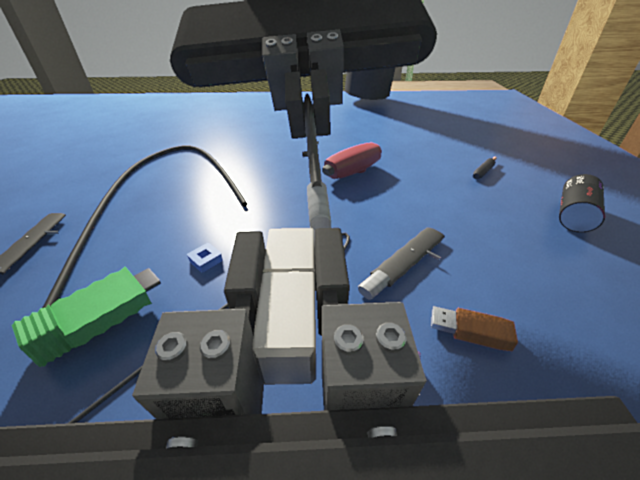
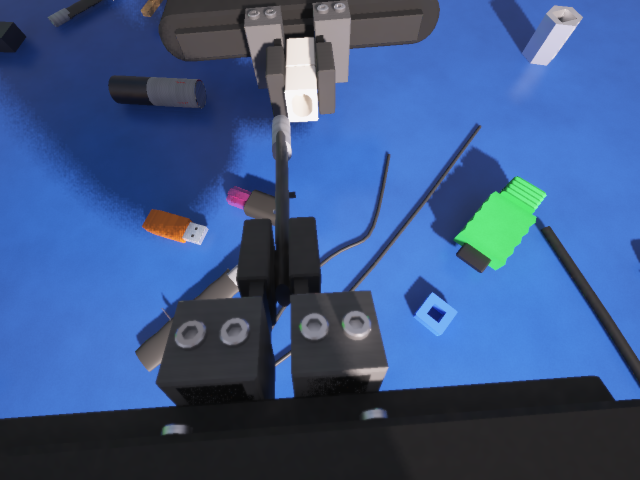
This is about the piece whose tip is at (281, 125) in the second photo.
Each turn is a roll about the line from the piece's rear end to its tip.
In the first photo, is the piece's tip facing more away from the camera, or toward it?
Toward

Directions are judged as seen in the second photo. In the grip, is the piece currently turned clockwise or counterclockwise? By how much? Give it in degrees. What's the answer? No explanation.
0°

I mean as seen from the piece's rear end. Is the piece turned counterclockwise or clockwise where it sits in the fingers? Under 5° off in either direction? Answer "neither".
neither
